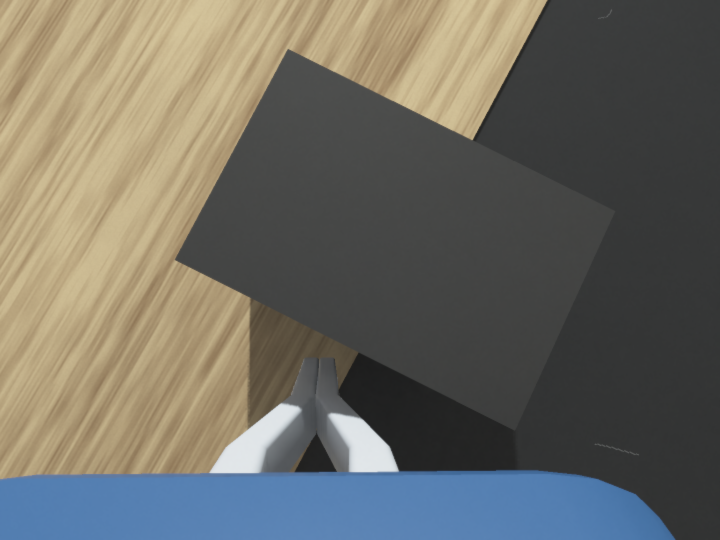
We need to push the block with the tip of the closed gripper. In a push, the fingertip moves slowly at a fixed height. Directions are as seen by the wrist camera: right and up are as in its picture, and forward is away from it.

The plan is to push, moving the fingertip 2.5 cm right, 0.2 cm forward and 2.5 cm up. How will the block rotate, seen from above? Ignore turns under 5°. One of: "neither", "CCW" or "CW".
CCW
